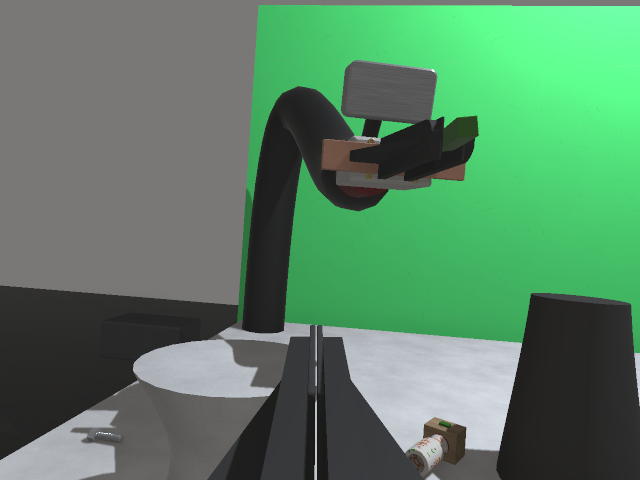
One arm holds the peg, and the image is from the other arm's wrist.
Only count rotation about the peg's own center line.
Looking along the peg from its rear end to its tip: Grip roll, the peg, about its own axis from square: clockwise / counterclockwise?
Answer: Clockwise
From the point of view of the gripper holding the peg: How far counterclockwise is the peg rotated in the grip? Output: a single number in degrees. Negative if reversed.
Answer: -9
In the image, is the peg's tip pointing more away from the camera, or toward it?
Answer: Toward
